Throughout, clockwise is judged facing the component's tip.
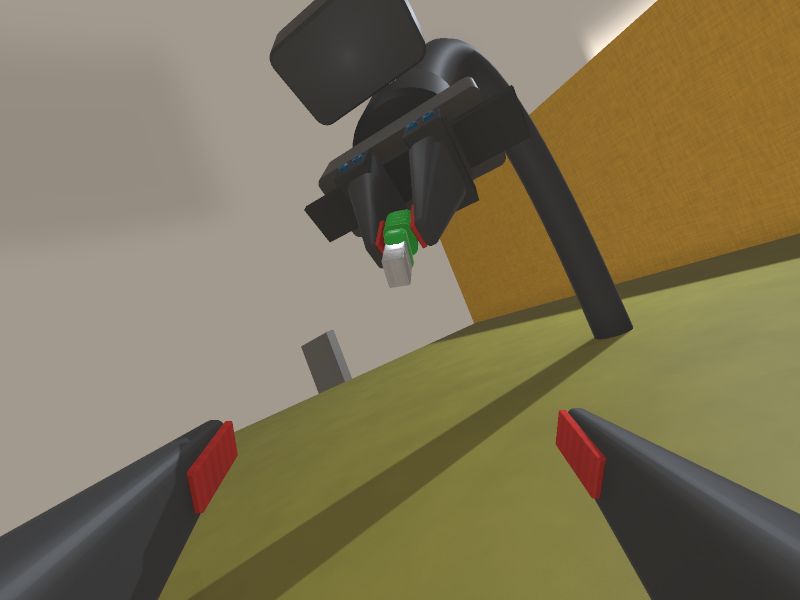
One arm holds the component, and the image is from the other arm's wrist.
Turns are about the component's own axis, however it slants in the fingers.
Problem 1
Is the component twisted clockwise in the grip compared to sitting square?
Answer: yes
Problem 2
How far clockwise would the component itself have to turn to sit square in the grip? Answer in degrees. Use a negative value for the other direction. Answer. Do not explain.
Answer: -17
